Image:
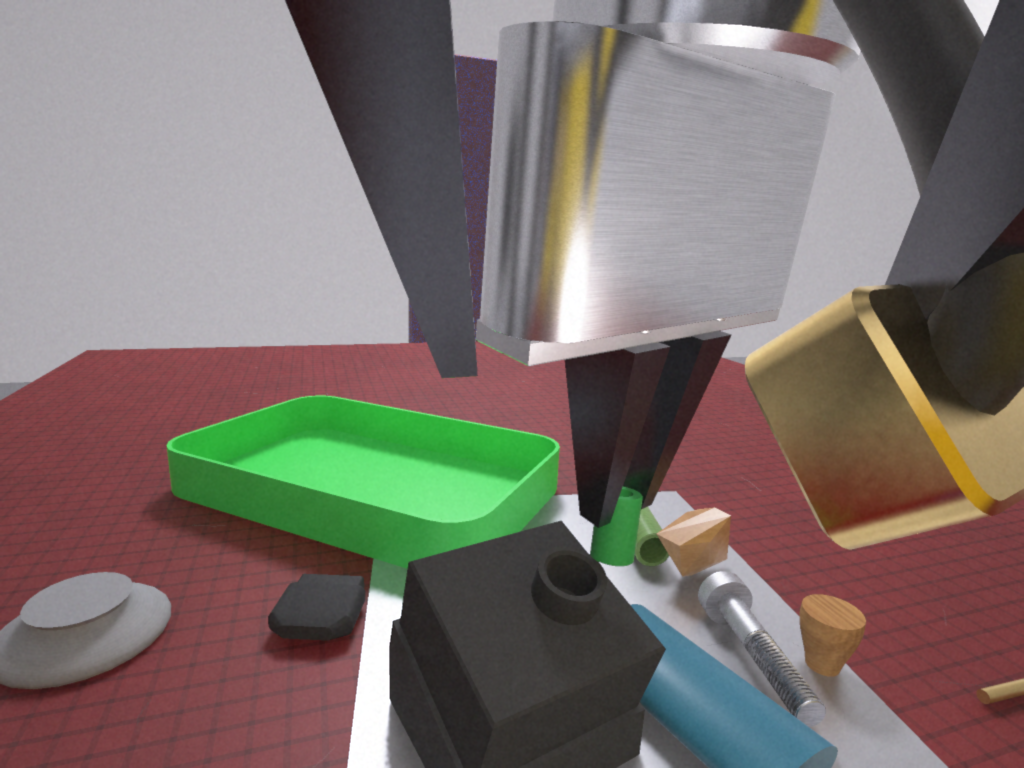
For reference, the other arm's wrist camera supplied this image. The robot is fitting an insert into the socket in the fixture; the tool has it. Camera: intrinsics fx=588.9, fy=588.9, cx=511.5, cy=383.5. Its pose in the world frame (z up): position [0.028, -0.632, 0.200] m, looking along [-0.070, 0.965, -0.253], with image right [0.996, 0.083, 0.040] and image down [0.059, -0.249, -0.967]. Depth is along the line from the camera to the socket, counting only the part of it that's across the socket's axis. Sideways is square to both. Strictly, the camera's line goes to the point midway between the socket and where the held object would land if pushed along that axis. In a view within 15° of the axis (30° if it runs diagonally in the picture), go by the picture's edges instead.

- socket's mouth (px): (572, 572)
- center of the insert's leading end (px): (611, 556)
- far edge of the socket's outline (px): (579, 555)
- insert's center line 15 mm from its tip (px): (617, 513)
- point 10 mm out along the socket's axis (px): (580, 550)
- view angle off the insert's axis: 67°
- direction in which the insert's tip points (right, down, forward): [-0.10, 0.98, 0.15]
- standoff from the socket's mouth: 3 mm
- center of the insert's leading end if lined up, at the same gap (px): (574, 566)
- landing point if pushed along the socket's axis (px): (609, 562)
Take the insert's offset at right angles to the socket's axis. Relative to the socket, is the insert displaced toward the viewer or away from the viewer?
Away from the viewer
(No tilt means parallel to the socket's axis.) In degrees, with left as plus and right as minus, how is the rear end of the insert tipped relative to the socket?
+12°
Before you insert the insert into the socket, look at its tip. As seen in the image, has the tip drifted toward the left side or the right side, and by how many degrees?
The right side, 12 degrees
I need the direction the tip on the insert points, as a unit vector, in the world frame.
[-0.05, -0.11, -0.99]
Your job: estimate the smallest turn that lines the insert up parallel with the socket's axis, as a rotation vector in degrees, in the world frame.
[20, 7, -2]
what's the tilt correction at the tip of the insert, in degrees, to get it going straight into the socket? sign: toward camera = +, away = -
-18°
